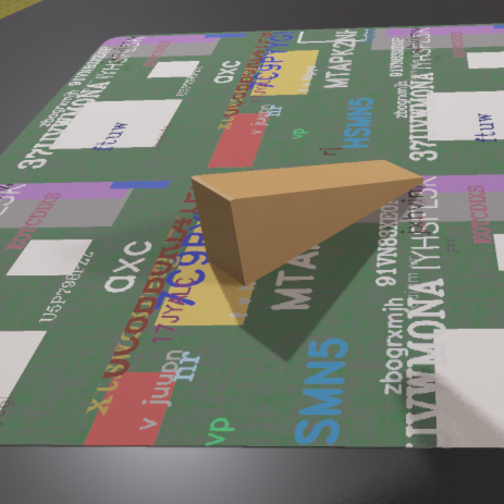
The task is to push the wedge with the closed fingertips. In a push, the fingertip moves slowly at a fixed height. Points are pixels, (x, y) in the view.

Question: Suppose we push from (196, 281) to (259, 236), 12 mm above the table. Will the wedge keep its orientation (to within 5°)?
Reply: Yes
